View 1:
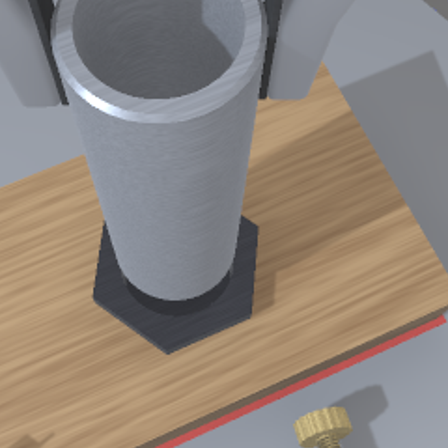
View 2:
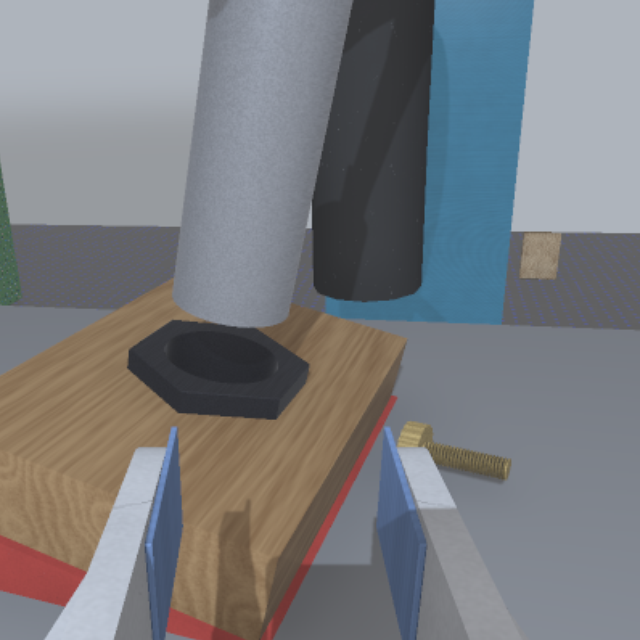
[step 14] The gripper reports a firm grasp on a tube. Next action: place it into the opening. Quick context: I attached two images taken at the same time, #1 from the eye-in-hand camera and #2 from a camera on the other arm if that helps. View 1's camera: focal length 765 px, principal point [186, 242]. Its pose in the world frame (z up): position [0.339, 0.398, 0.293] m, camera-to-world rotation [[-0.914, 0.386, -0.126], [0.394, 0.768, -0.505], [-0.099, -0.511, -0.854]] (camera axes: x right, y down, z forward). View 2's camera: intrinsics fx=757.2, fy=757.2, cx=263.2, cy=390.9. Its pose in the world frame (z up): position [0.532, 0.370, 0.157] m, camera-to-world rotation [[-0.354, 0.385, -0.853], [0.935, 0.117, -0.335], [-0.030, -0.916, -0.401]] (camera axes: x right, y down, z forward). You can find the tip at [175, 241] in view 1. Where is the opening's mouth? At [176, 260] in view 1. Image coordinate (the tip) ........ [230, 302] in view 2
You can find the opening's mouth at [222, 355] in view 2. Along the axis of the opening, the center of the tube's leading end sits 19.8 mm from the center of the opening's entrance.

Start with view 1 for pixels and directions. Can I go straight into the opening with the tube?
Yes. It's lined up and straight, so guide it straight in.
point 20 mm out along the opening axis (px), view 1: [175, 241]
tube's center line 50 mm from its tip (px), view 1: [170, 176]
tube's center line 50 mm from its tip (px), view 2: [256, 147]
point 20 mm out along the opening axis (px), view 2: [231, 301]
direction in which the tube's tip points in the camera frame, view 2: [-0.17, 0.87, 0.46]
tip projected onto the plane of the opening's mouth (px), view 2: [222, 355]
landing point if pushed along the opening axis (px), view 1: [176, 260]
